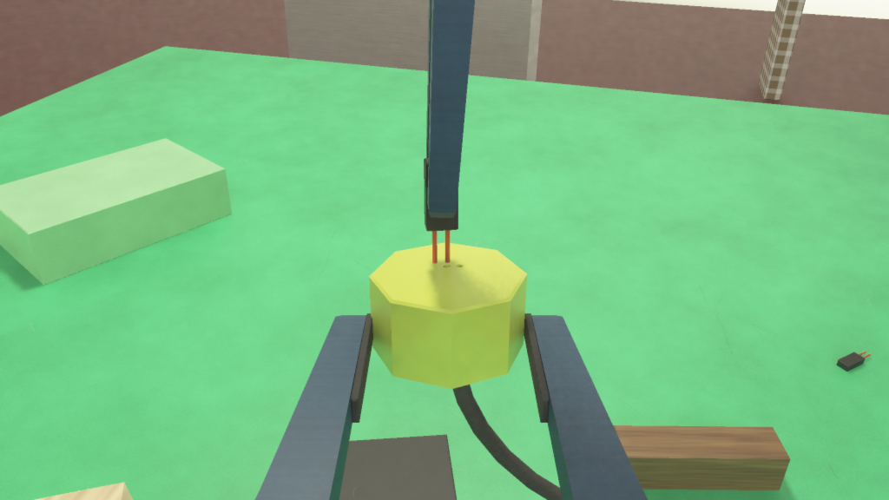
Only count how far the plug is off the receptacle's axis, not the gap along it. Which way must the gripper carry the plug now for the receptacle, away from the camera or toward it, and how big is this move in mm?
Toward the camera, 1.0 mm.
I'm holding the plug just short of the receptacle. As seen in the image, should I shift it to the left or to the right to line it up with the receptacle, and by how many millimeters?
To the right, 2.3 mm
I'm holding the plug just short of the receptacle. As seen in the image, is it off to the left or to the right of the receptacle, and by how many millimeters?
To the left, 2.3 mm
